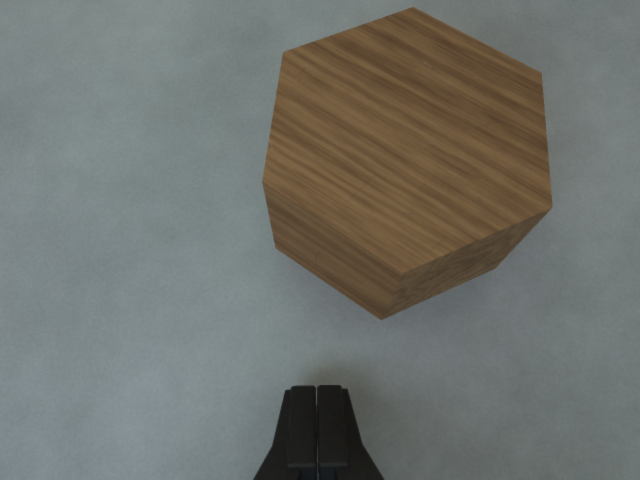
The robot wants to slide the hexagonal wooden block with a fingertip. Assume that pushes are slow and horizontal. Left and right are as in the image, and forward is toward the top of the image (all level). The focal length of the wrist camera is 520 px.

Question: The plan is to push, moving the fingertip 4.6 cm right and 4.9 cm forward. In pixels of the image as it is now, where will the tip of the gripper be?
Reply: [470, 240]

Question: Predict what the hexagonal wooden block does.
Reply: It slides, and turns counterclockwise by about 35° (seen from above).

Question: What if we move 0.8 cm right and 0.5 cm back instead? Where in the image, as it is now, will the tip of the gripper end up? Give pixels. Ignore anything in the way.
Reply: [348, 435]

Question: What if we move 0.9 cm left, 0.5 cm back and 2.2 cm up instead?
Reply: [275, 428]
